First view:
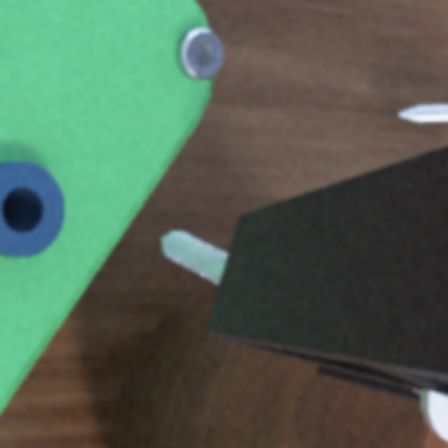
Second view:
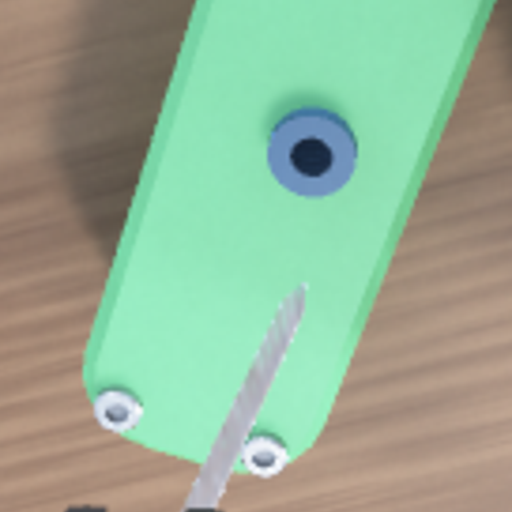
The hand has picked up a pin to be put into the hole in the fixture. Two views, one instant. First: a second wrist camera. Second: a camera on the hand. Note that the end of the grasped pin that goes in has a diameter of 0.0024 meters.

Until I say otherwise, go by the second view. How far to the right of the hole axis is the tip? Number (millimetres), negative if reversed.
1.4
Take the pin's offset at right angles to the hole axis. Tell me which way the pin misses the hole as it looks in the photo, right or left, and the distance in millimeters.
Right, 1.4 millimeters
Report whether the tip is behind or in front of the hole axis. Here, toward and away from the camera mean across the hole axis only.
behind
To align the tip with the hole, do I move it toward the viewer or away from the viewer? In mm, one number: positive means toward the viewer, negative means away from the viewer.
1.6
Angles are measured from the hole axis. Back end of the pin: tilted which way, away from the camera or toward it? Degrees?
Away from the camera, 14°
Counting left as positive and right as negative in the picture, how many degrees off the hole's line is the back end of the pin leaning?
10°
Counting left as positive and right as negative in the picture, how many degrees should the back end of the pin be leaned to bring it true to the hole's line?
-10°
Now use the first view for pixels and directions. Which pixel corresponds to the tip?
(163, 238)
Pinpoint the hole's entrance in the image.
(22, 209)
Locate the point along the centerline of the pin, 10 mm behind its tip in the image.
(201, 257)
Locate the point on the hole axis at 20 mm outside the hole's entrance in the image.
(132, 213)
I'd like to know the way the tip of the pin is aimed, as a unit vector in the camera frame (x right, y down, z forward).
[-0.38, -0.16, 0.91]
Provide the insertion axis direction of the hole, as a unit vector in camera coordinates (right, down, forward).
[-0.62, -0.04, 0.78]
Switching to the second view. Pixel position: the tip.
(304, 282)
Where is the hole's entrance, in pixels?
(311, 157)
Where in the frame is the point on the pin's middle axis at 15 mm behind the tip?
(254, 389)
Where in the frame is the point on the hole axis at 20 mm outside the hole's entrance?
(295, 244)
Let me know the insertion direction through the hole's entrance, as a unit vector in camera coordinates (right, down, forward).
[-0.02, -0.52, 0.86]
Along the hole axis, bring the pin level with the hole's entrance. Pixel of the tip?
(322, 173)
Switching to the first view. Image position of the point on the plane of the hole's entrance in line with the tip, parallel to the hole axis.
(27, 231)
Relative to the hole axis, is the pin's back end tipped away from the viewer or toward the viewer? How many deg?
16° toward
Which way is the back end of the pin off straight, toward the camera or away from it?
Toward the camera, by 16°.
